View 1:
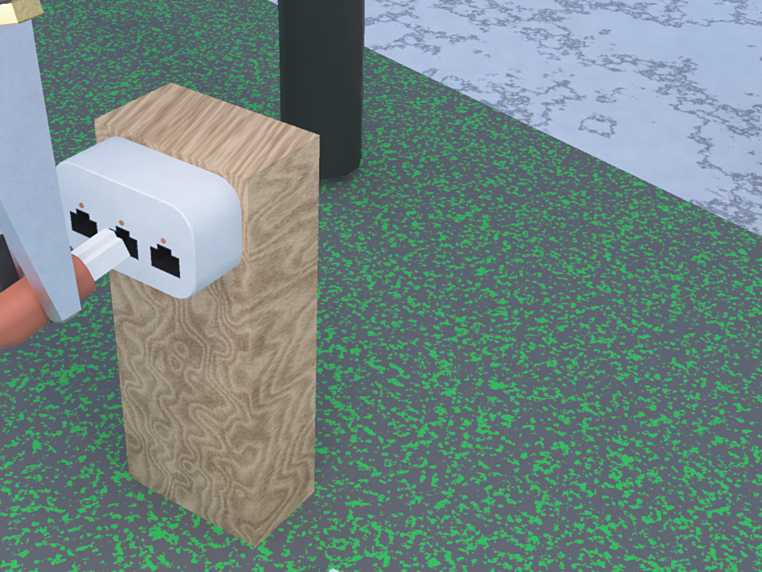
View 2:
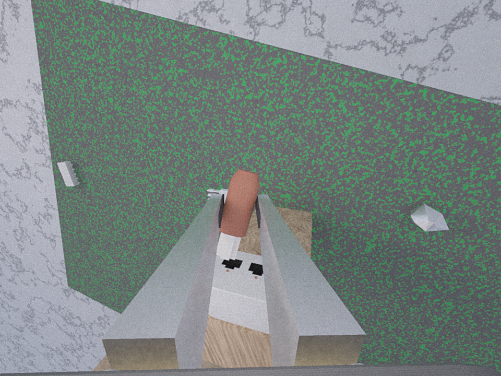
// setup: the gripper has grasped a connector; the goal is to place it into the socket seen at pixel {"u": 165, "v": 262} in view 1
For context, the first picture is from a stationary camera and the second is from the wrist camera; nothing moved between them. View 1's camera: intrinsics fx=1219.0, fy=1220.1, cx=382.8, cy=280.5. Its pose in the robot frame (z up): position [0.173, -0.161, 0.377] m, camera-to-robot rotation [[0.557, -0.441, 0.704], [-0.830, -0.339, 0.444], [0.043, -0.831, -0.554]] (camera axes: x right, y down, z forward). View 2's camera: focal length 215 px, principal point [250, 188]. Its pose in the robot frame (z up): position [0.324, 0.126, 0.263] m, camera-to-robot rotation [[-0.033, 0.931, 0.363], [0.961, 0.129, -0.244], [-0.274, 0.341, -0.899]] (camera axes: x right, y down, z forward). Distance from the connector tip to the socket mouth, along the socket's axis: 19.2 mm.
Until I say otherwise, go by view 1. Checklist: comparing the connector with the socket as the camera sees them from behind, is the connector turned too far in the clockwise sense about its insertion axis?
No

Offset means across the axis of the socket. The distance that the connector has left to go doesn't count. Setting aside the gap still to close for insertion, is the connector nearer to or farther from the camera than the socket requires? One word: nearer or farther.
nearer

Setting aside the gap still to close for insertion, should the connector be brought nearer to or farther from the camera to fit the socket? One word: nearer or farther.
farther

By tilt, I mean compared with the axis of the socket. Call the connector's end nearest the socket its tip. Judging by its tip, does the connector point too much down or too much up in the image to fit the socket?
up

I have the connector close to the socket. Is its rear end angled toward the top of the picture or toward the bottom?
Bottom

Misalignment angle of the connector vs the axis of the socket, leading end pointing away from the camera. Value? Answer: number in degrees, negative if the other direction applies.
-17

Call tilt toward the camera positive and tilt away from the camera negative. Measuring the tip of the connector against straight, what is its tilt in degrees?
+17°

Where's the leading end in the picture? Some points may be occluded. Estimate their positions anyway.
[116, 243]

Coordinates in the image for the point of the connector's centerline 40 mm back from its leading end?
[14, 315]

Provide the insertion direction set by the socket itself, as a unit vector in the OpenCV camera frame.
[0.56, -0.44, 0.70]

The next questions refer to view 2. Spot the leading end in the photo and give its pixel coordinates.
[225, 254]

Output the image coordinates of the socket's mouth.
[232, 262]

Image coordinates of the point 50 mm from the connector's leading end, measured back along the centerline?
[248, 172]

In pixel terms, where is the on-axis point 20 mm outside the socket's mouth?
[232, 237]

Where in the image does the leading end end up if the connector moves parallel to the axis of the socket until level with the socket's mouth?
[225, 280]

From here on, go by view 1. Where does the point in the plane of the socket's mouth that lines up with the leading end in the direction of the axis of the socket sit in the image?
[158, 218]

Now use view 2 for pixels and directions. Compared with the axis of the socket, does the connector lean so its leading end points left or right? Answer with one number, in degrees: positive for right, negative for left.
-15

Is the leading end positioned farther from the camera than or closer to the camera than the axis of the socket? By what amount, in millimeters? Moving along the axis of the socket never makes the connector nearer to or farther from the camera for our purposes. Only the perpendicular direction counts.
closer, 15.9 mm
